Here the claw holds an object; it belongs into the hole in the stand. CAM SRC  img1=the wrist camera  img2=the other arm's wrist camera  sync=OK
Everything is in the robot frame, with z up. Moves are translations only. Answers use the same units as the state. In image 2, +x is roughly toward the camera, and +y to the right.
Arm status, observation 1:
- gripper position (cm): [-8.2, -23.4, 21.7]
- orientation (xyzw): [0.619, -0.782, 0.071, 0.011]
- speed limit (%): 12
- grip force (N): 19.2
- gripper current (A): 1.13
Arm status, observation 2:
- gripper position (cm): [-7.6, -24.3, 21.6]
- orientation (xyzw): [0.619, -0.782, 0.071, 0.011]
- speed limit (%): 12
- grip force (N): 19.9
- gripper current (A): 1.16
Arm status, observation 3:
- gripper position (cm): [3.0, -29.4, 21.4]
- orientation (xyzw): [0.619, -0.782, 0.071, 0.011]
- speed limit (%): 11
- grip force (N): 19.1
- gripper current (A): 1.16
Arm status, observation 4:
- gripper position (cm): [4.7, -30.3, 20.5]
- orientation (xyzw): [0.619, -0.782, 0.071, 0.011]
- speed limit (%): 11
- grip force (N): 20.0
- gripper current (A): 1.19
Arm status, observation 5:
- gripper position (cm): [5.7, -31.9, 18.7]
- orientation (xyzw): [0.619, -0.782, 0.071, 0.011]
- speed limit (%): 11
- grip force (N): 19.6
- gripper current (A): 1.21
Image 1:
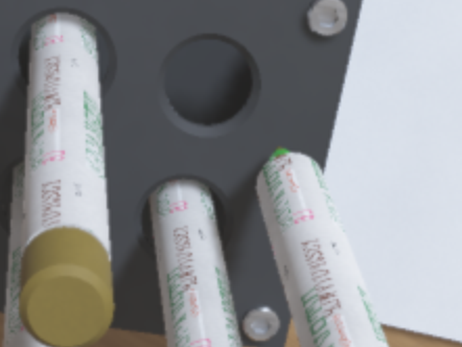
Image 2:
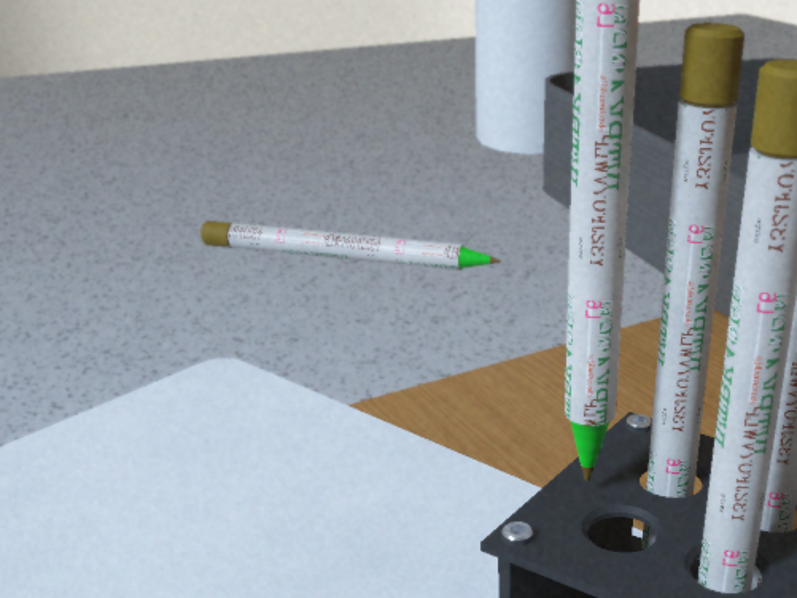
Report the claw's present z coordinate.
18.7

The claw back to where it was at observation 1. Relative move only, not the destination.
[-13.9, 8.5, 3.0]

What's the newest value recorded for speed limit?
11%
